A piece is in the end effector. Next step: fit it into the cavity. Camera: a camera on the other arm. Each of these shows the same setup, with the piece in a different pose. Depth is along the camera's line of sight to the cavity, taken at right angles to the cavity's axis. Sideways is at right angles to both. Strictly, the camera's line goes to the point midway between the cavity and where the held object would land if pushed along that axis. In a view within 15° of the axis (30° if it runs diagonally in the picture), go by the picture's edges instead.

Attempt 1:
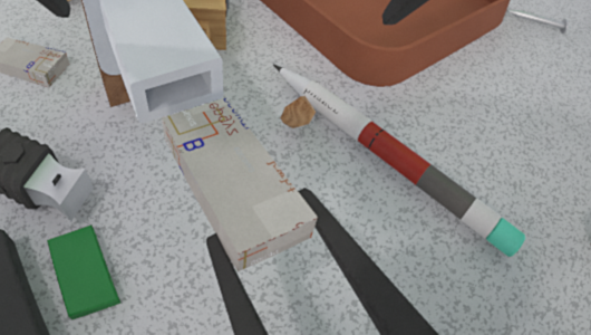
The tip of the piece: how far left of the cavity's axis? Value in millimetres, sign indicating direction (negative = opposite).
-0.4
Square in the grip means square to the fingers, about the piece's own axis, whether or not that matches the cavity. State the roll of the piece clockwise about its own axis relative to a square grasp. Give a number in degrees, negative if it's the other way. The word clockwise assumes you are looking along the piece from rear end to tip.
16
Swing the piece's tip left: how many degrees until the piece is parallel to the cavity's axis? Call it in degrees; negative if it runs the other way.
-4
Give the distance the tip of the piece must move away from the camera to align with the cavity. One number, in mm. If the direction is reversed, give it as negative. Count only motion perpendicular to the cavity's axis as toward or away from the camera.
-3.8
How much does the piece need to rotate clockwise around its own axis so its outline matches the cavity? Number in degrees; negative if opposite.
-3
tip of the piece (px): (195, 118)

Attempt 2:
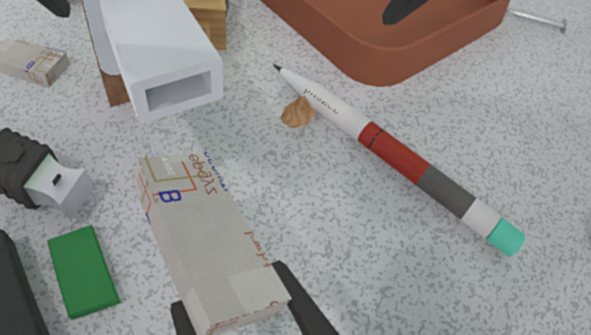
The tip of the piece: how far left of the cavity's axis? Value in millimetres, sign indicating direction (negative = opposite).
11.6
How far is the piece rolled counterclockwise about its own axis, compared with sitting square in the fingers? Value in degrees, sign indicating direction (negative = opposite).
-21
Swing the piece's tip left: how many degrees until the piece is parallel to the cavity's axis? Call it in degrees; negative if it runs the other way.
-1
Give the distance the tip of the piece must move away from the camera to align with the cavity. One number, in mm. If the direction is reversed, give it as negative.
-3.1
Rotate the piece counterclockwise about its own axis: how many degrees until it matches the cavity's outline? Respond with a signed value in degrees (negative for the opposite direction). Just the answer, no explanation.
21
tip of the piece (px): (169, 165)

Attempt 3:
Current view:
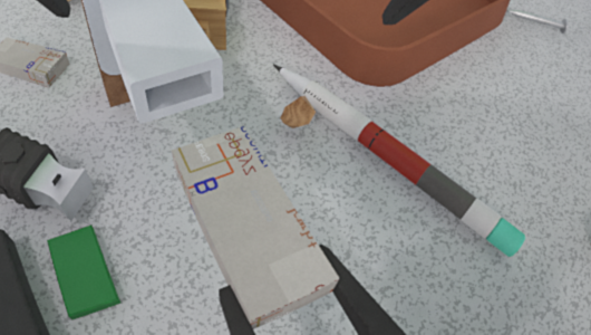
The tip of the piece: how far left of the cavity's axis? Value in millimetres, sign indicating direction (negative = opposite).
0.0
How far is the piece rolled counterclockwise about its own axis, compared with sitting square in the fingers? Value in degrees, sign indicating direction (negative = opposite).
0
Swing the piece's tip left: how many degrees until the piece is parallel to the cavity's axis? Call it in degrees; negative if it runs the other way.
0
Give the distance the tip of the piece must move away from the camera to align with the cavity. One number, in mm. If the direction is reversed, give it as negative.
0.0
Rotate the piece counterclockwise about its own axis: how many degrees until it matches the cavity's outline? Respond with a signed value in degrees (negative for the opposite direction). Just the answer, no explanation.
0
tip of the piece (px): (208, 148)

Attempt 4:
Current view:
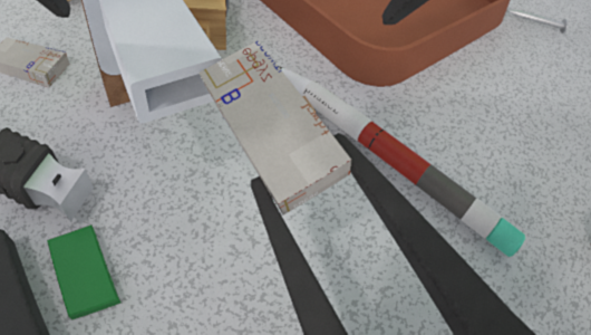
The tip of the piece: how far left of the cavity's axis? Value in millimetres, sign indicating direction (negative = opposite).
-17.8
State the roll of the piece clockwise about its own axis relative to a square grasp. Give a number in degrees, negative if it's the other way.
0
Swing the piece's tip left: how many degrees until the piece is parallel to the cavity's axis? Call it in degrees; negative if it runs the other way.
0
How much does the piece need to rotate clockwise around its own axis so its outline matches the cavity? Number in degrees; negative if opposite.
16
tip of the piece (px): (231, 65)

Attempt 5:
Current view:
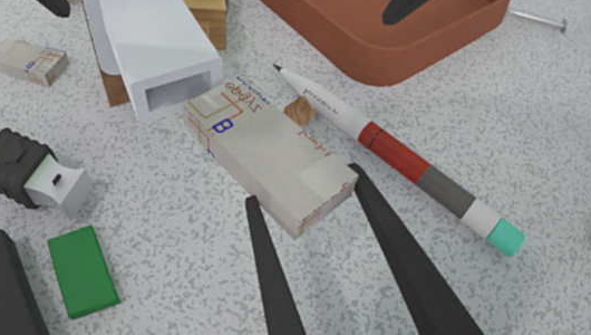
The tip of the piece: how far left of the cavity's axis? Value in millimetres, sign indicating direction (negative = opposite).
-7.1
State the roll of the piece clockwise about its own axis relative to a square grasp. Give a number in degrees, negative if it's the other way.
9
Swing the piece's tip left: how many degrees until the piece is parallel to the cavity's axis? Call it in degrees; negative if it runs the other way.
-13
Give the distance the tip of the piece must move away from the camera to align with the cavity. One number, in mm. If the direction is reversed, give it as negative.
-2.5
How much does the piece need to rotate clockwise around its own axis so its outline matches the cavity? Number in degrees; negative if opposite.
-2
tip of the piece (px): (211, 100)

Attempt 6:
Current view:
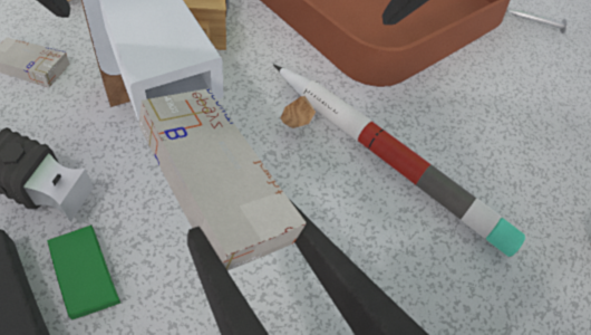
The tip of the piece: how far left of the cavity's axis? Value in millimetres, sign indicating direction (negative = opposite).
3.3
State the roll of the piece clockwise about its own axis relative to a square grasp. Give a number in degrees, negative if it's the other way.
0
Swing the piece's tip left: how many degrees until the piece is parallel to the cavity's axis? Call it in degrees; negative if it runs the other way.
-4
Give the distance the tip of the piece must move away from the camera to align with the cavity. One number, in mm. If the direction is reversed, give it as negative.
6.2
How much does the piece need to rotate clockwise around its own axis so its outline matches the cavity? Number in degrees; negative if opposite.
-14
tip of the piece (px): (174, 106)

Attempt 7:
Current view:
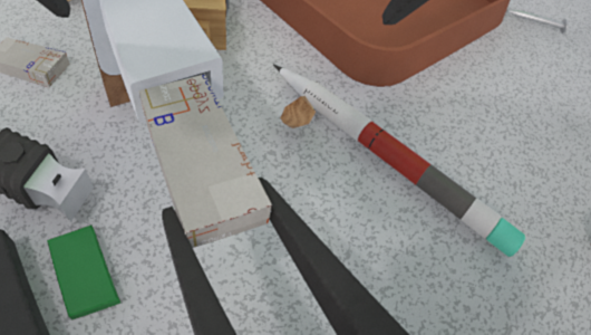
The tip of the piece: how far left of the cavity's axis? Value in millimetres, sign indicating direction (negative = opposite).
1.9
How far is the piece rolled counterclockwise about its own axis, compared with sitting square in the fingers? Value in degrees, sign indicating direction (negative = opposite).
5
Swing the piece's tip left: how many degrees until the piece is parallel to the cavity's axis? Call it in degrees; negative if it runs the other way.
3
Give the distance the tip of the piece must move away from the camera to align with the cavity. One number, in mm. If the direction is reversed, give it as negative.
1.5
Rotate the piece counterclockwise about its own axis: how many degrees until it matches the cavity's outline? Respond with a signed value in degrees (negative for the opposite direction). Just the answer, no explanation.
1
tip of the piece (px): (173, 93)

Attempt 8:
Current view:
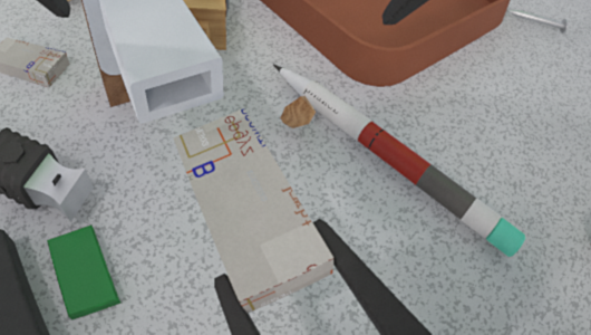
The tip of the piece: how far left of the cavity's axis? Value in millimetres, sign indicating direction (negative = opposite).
-2.7
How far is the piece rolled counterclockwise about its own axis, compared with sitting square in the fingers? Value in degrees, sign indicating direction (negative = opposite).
-5
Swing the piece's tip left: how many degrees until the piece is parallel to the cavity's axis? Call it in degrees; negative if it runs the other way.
2
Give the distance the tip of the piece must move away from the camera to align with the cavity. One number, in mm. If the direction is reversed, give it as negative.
1.3
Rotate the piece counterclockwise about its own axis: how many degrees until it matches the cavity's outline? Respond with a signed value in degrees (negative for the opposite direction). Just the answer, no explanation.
-10
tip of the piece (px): (212, 133)
